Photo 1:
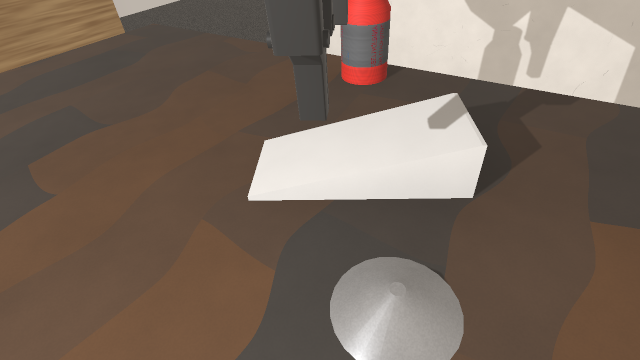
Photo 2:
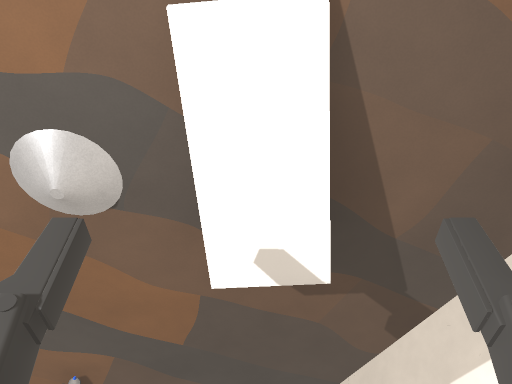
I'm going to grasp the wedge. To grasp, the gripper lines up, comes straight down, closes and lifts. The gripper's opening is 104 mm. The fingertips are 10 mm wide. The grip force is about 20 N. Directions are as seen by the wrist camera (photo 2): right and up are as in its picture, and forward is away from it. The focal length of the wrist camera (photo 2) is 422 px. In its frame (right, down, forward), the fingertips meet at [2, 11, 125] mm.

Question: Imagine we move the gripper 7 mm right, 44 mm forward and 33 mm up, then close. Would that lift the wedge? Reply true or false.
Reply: true

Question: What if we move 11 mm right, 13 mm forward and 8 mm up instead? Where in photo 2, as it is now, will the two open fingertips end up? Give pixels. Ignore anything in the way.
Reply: [137, 200] and [456, 200]

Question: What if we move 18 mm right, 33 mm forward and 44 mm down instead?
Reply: [169, 339] and [447, 340]

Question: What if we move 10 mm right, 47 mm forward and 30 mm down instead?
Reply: [157, 292] and [411, 293]

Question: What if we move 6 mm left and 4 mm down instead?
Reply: [67, 243] and [417, 244]

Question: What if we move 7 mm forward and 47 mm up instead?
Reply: [96, 79] and [428, 77]

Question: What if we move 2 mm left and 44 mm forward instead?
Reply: [126, 219] and [385, 219]
